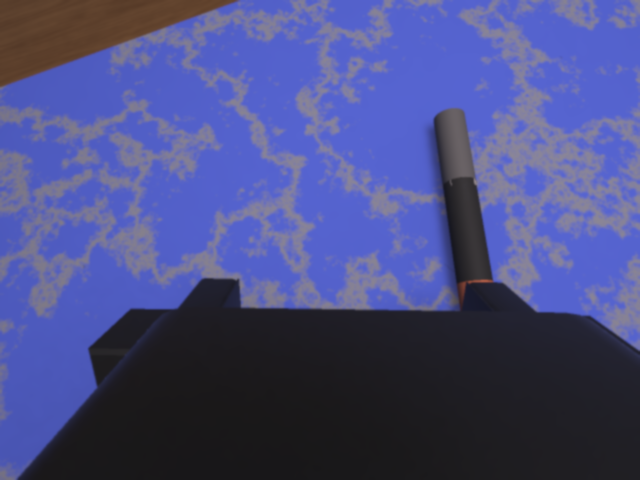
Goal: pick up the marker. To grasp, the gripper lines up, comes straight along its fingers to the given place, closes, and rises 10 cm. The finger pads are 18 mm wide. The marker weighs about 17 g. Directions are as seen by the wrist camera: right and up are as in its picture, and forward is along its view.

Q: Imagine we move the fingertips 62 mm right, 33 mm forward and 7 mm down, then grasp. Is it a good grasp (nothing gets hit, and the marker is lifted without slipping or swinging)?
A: Yes
